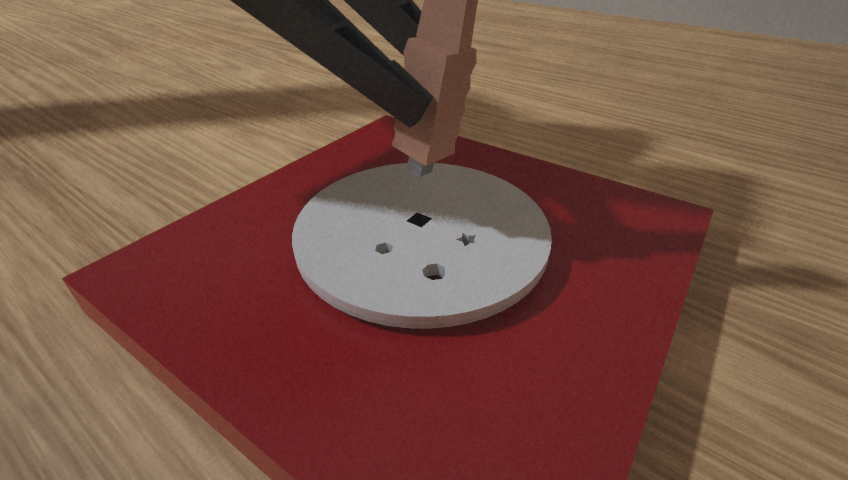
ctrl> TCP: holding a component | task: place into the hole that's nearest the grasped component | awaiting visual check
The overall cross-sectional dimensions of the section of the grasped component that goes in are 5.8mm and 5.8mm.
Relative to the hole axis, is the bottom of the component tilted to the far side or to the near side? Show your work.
Bottom at (419, 170)
30 mm back along its center line: (436, 79)
If it were straight, that would be at (419, 76)
The difference has a component of 1.6 px to the near side
At about 1.15 px/mm, that's 1.6 / 1.15 = 1.4 mm
Its tail end leans asin(1.4 / 30) = 3° that way, so its bottom points to the far side
So: Far side

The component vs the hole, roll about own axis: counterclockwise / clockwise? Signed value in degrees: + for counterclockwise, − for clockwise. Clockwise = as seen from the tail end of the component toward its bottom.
-6
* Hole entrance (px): (419, 219)
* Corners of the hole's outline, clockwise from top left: (405, 221), (417, 212), (432, 218), (421, 227)
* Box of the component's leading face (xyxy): [406, 164, 432, 177]
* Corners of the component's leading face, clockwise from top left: (406, 169), (418, 164), (432, 172), (420, 177)
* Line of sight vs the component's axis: 59 deg
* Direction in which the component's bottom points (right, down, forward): [-0.16, 0.75, 0.64]
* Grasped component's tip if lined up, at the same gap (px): (419, 170)
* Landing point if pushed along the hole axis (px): (419, 219)
